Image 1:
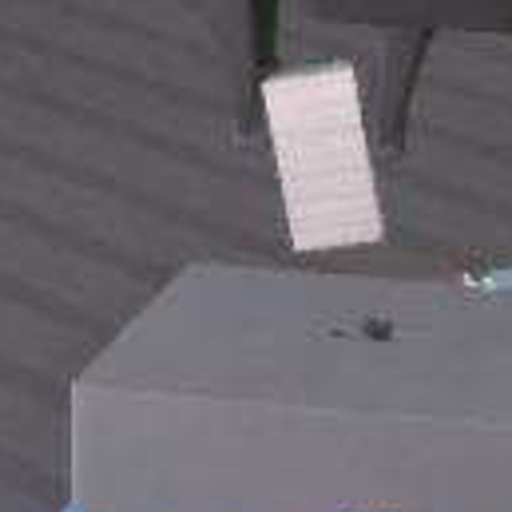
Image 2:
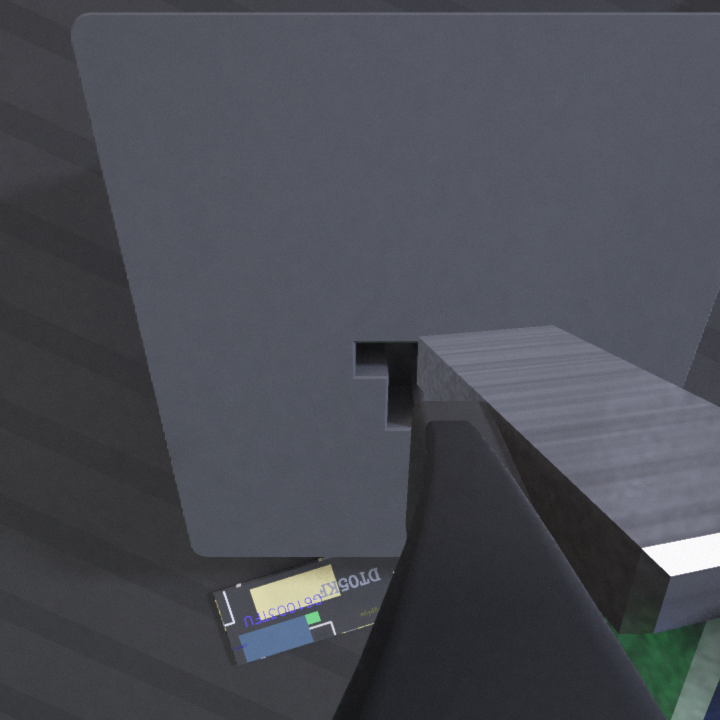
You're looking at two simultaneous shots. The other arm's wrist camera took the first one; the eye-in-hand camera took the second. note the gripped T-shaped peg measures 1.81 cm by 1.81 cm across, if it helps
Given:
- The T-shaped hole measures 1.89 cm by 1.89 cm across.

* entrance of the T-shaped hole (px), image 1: (378, 328)
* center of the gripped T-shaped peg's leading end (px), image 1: (344, 236)
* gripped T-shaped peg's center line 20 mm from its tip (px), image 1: (327, 145)
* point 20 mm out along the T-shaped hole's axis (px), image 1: (383, 239)
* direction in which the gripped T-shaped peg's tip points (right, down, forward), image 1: [0.17, 0.93, 0.31]
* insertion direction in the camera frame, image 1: [-0.05, 0.97, 0.24]
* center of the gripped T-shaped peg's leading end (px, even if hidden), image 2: (478, 393)
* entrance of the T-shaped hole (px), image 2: (405, 388)
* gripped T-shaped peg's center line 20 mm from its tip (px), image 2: (572, 482)
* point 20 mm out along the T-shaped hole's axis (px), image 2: (416, 456)
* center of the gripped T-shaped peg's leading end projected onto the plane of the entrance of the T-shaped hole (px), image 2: (449, 325)
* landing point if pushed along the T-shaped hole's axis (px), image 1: (338, 341)
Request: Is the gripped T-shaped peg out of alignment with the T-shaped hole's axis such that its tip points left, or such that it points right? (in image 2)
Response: left
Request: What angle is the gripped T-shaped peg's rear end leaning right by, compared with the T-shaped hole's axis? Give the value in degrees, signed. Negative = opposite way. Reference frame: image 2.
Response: 13.7
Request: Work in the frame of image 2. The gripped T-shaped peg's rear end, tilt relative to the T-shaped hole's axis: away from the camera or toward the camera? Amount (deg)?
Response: toward, 2.0°
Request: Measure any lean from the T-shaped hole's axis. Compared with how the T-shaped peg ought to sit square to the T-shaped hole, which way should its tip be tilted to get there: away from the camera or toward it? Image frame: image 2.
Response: Toward it
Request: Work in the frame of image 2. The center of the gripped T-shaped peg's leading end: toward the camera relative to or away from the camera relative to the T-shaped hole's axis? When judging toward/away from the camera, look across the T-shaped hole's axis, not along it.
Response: toward
